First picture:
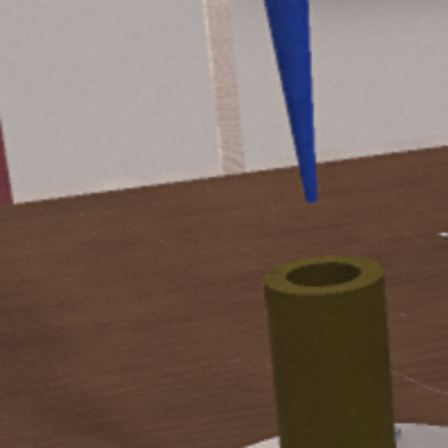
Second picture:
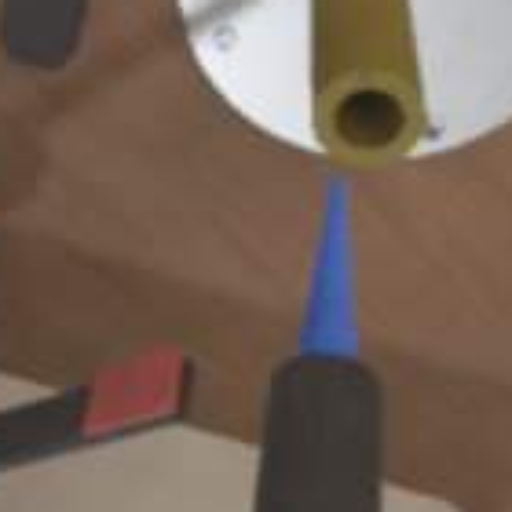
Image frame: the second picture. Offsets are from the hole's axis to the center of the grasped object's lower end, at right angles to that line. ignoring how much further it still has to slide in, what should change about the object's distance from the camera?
make it closer
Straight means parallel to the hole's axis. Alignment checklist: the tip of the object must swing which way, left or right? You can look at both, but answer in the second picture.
left
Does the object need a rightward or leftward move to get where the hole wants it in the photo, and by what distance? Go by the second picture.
Rightward, 6.1 mm
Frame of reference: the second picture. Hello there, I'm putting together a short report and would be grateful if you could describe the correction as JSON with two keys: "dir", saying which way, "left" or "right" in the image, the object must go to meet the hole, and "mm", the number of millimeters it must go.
{"dir": "right", "mm": 6.1}
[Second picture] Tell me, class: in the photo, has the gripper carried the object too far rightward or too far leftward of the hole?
It has carried it too far leftward.
